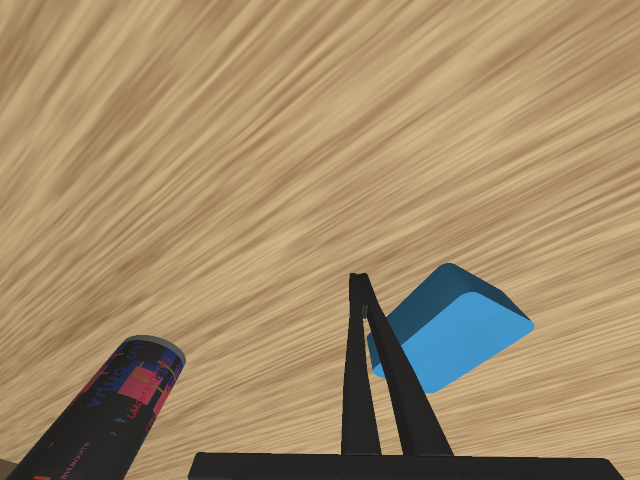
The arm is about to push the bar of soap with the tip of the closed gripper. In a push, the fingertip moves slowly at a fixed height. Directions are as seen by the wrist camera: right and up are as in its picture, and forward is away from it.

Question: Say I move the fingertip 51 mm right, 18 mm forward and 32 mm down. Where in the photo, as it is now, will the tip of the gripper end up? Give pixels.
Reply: [423, 320]

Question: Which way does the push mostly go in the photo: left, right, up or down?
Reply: right

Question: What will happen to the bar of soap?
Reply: It slides along with almost no turn.

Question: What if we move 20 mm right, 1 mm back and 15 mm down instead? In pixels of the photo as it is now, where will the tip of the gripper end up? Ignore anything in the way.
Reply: [389, 303]

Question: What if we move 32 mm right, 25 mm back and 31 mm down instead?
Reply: [425, 345]

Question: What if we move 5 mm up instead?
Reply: [357, 271]
